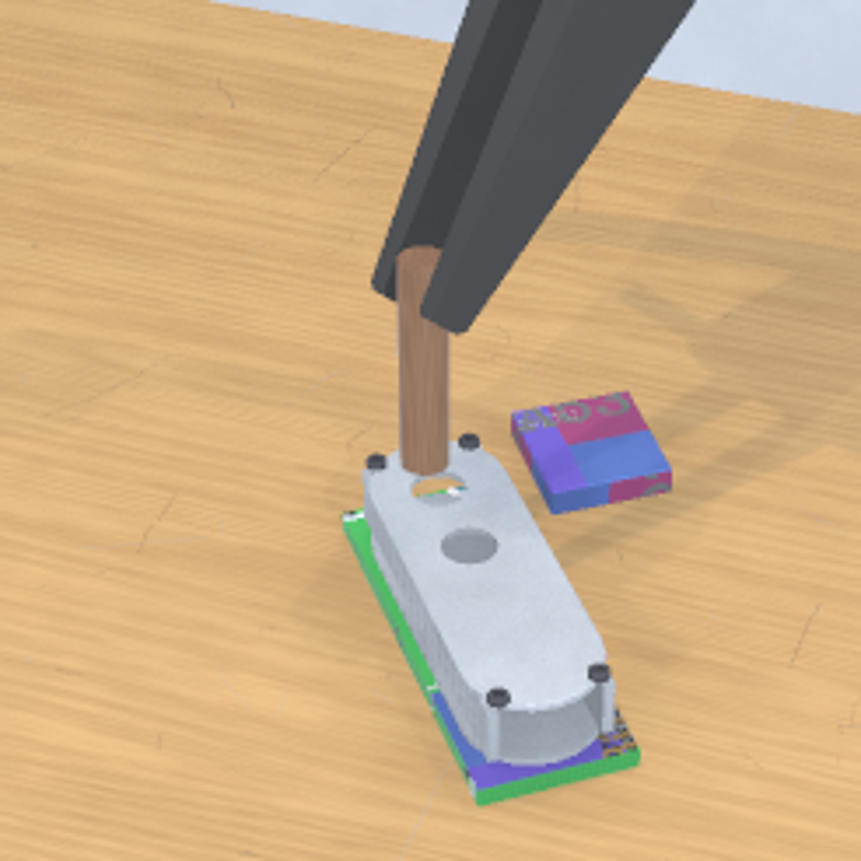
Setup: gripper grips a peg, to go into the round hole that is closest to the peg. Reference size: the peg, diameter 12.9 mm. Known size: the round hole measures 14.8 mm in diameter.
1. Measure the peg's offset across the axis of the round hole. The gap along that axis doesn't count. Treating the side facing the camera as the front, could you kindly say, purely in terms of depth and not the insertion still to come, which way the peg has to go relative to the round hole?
Toward the back
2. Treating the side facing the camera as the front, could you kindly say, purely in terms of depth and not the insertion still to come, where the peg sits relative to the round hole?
In front of it
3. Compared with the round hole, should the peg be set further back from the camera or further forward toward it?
Further back
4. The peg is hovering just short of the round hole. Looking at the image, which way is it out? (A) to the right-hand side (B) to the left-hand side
B
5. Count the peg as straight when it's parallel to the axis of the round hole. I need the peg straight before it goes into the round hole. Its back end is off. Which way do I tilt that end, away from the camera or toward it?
Toward the camera.
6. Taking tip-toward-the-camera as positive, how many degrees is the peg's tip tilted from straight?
4 degrees
